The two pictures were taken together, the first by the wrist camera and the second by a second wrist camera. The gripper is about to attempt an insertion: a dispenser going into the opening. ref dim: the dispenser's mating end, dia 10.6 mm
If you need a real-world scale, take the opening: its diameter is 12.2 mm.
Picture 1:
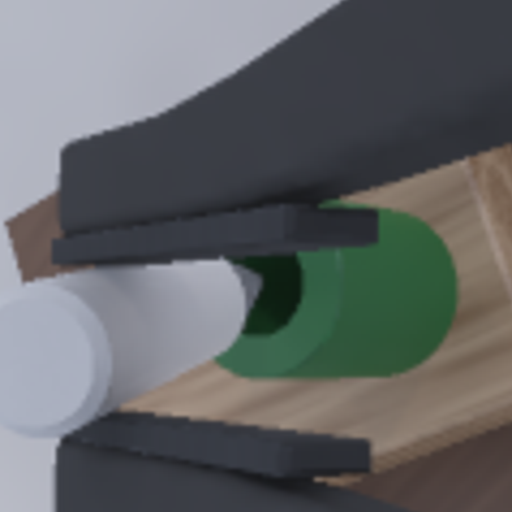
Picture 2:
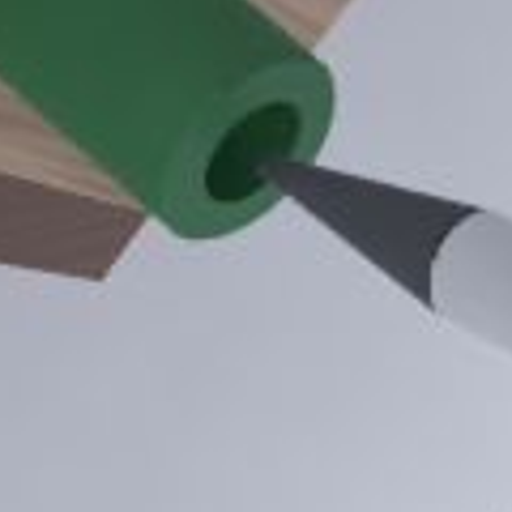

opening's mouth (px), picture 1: [258, 284]
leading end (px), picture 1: [253, 282]
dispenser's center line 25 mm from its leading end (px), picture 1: [199, 302]
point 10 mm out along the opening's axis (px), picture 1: [210, 281]
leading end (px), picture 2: [263, 163]
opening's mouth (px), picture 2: [254, 153]
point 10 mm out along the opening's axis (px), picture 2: [327, 216]
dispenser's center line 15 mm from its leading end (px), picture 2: [371, 216]
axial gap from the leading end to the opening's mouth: 1.6 mm
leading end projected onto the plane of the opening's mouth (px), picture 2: [252, 153]
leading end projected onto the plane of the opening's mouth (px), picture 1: [260, 283]
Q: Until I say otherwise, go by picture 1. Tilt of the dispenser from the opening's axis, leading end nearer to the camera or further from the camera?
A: further
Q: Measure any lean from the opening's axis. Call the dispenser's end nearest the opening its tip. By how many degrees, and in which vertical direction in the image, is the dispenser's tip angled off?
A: 5° up
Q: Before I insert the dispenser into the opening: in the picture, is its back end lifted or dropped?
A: Dropped
